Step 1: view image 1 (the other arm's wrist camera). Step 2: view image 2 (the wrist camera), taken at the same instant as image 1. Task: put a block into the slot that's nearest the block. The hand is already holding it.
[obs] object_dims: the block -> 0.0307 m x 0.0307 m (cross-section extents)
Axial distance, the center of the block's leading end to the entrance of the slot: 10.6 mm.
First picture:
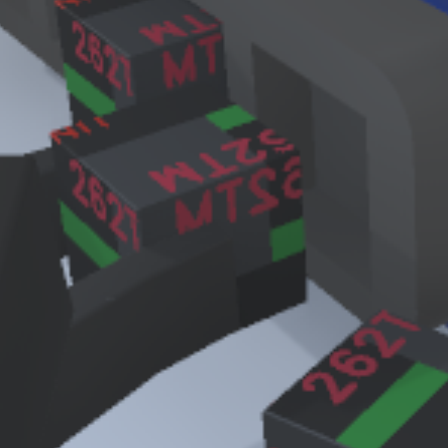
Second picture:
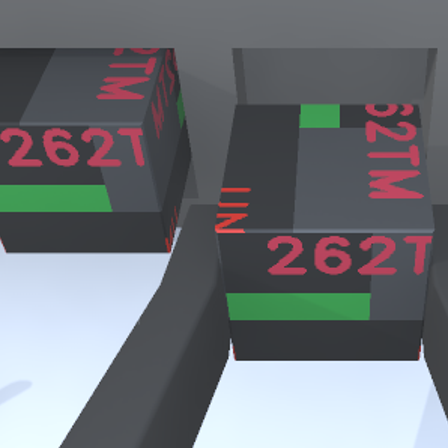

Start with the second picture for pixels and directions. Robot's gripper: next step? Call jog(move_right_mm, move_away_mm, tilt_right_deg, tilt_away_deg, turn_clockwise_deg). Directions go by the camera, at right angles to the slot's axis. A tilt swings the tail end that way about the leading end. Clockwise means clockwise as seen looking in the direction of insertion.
jog(1.2, -1.6, 0, 0, 0)
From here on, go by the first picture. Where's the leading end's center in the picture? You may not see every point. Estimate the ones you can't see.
x=256, y=189
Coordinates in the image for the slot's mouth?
x=310, y=165
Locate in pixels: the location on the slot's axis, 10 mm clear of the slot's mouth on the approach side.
x=263, y=183
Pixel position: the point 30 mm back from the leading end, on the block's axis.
x=102, y=248
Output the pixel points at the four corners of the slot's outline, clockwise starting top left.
x=250, y=41, x=365, y=117, x=372, y=293, x=263, y=207
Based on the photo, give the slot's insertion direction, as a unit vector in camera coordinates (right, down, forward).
[0.78, -0.31, 0.54]
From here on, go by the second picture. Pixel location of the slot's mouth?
x=335, y=129
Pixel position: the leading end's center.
x=327, y=172
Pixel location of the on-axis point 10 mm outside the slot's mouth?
x=334, y=163
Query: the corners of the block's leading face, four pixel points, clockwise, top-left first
x=235, y=103, x=418, y=103, x=407, y=232, x=249, y=232
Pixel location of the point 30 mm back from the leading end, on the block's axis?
x=325, y=301
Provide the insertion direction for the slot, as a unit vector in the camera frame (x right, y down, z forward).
[0.00, -0.67, 0.74]
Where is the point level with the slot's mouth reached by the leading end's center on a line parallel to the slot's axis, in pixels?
x=328, y=135
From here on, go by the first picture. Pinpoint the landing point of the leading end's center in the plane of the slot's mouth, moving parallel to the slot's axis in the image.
x=307, y=170
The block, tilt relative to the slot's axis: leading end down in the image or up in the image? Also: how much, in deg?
Down, 0.4°
